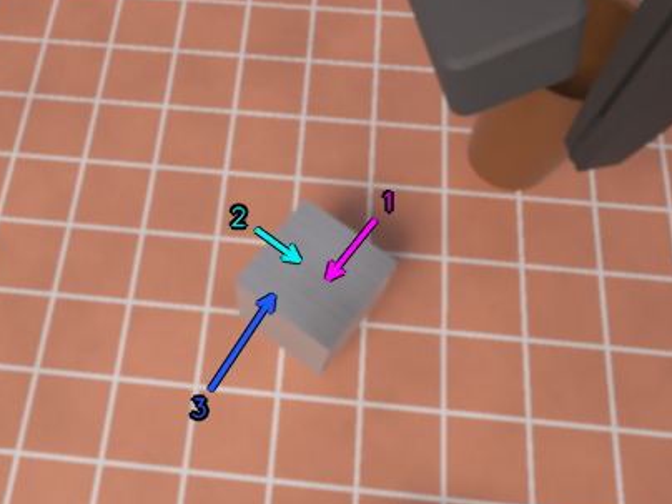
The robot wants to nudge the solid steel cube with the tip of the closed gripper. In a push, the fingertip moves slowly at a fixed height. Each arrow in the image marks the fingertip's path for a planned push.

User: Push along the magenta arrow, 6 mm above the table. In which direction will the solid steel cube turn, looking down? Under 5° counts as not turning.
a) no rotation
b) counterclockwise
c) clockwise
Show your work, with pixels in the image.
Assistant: The push goes from [374, 221] to [328, 277].
In the image, it goes mostly down.
The center of mass is at [312, 290]. Projected to the push's height, it's at [309, 304].
The push's line passes through the center of mass.
Pushing down, through the center of mass, slides it with almost no turn.
Answer: a
